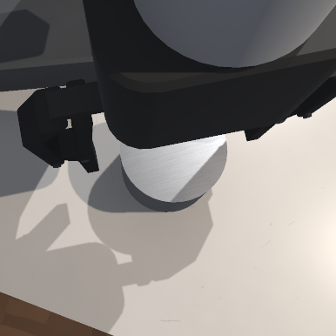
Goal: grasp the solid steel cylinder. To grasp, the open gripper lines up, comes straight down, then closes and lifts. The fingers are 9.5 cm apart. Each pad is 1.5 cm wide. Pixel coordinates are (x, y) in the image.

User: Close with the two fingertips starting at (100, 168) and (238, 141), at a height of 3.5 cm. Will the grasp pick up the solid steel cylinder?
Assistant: Yes
